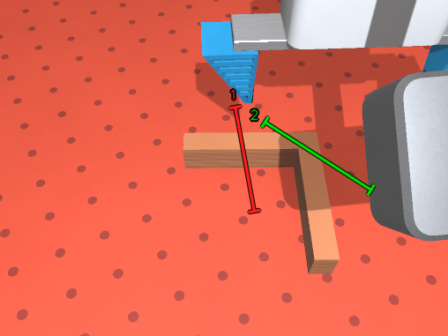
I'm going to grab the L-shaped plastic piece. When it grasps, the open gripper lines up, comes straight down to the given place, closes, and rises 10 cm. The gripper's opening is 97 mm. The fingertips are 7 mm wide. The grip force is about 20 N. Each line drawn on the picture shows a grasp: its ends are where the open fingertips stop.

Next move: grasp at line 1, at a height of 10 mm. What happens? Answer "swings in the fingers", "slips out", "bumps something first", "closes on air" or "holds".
holds
